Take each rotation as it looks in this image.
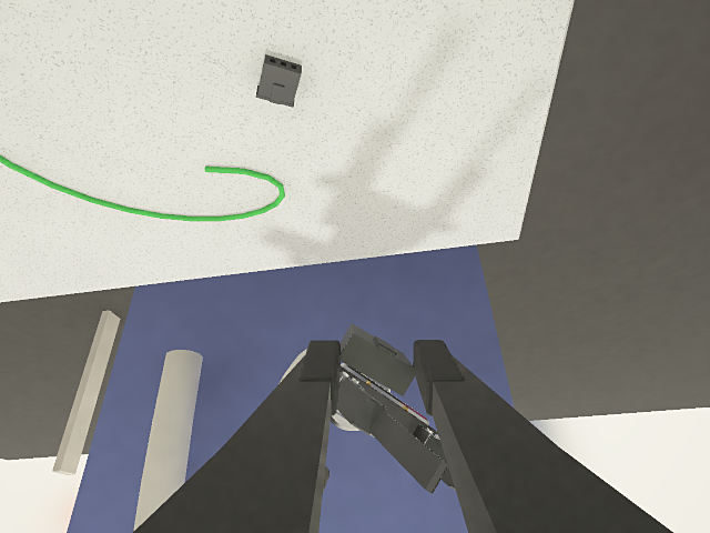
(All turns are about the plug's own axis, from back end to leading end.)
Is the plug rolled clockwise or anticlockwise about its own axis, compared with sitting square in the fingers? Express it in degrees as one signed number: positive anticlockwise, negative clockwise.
-30
